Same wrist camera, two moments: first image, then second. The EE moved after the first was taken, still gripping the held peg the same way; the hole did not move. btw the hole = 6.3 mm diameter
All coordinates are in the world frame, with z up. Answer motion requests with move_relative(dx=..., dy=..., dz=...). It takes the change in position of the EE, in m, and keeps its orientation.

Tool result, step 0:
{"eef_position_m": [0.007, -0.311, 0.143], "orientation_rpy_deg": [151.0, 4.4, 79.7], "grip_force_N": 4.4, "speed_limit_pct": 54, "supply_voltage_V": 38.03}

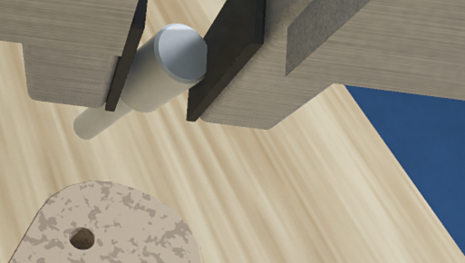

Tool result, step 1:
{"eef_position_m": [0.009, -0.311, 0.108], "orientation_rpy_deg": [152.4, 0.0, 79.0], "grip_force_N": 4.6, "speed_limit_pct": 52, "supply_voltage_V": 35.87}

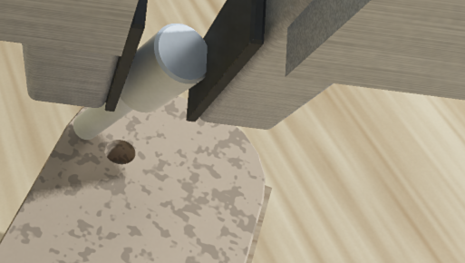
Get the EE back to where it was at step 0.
move_relative(dx=-0.002, dy=0.000, dz=0.035)

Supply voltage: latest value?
35.87 V

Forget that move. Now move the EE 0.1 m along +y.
move_relative(dx=0.000, dy=0.100, dz=0.000)

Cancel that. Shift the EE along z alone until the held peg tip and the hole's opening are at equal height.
move_relative(dx=0.000, dy=0.000, dz=-0.003)
